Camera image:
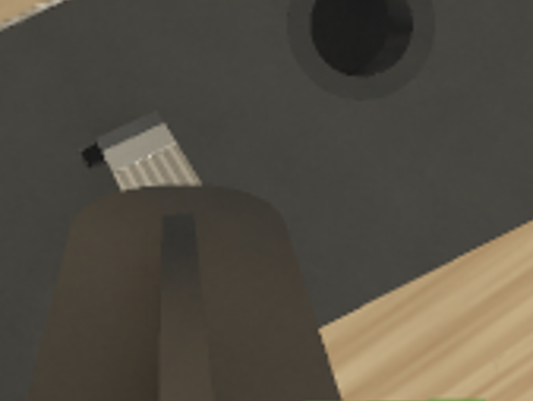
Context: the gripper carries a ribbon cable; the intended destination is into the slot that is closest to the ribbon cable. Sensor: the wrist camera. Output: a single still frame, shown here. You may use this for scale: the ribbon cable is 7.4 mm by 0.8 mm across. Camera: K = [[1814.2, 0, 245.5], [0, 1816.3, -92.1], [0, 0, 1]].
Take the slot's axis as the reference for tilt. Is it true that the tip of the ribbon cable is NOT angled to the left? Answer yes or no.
no

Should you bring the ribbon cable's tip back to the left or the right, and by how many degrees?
The right, 9°

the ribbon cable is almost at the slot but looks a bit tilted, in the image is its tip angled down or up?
its tip is angled up.

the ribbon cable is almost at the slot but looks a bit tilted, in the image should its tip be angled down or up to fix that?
its tip should be angled down.

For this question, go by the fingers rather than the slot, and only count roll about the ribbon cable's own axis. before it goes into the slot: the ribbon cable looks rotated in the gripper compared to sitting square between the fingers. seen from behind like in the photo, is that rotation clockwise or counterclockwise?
counterclockwise

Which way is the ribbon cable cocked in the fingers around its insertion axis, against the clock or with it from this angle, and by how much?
Against the clock, 21°

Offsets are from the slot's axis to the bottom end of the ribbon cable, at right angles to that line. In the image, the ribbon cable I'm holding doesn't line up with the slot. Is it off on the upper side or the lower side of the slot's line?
upper

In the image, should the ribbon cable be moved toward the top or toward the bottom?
Bottom

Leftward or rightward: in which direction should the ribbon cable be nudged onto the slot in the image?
Leftward

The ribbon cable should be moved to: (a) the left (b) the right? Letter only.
a

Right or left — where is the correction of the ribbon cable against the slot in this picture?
Left
